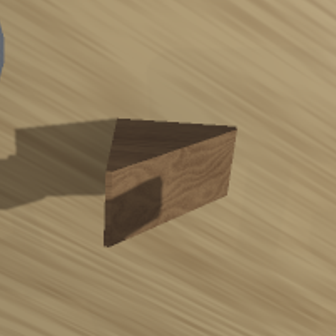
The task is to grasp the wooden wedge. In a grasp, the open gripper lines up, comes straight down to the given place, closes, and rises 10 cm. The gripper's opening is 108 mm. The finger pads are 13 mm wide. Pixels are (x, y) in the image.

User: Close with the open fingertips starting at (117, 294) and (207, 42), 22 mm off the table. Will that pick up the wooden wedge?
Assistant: Yes.
